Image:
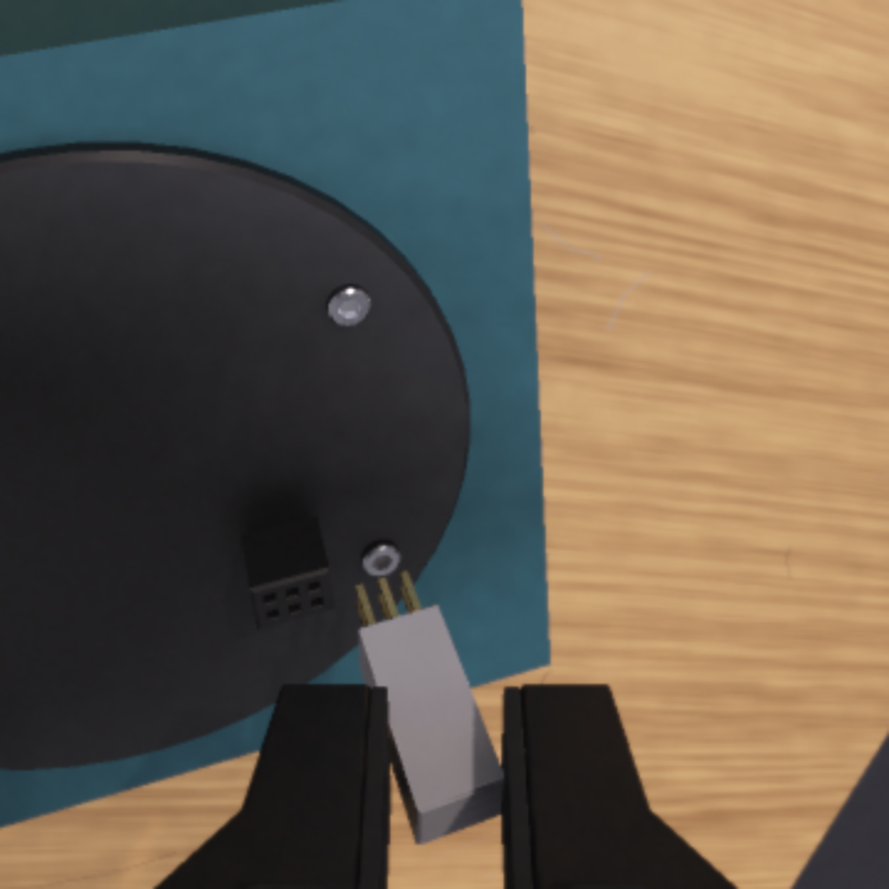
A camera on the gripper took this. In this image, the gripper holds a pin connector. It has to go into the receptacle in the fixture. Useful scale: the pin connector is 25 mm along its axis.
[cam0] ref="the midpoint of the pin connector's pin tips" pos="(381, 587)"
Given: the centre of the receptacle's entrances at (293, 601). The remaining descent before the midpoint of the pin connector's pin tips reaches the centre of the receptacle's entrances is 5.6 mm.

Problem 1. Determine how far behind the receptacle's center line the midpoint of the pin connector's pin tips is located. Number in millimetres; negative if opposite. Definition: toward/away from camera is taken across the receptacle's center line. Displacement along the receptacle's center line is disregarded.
-4.1

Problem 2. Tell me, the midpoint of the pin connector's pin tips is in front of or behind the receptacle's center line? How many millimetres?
In front, 4.1 mm

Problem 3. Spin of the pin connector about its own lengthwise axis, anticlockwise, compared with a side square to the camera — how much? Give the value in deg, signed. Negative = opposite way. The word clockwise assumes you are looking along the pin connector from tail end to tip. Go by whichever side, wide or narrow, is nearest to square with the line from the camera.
-12

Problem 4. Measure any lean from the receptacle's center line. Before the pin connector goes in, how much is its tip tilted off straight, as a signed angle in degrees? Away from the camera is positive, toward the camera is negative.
-7°

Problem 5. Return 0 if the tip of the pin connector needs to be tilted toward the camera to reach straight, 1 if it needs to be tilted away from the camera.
1

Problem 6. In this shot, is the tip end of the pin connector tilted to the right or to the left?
It's tilted to the left.

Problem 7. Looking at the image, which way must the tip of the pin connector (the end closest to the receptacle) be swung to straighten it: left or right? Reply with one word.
right
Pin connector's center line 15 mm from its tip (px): (426, 715)
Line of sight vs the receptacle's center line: 48°
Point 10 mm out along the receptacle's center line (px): (308, 675)
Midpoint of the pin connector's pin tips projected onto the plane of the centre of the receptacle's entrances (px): (370, 549)
